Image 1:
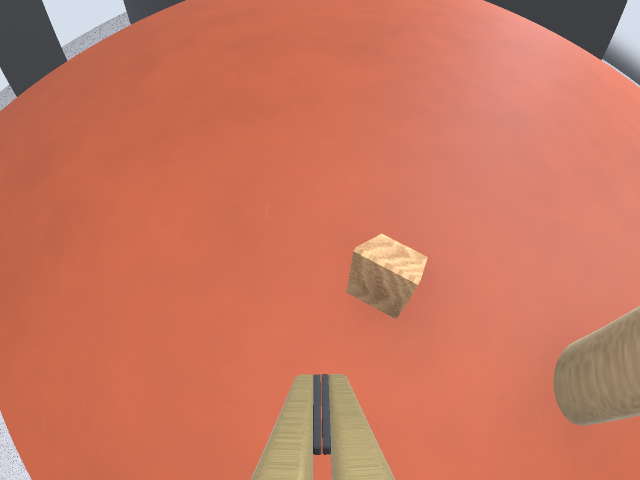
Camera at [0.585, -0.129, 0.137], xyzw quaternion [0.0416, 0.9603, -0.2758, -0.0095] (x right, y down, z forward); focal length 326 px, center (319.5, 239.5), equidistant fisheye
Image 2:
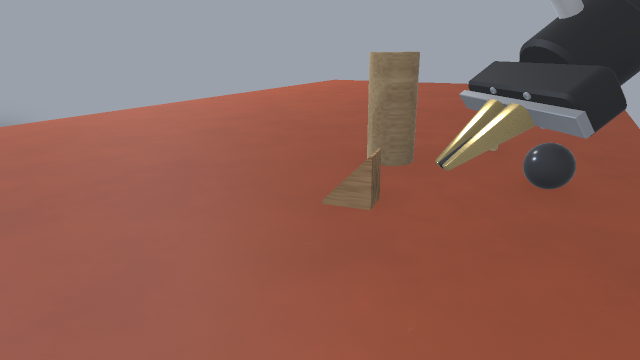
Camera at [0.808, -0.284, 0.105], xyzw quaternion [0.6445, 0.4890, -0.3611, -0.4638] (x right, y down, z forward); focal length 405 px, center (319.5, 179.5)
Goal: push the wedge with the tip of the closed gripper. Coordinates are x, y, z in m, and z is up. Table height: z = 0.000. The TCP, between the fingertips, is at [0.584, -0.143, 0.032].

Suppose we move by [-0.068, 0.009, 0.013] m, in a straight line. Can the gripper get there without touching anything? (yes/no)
yes

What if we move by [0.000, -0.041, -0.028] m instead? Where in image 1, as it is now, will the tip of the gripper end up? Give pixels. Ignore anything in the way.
[313, 293]
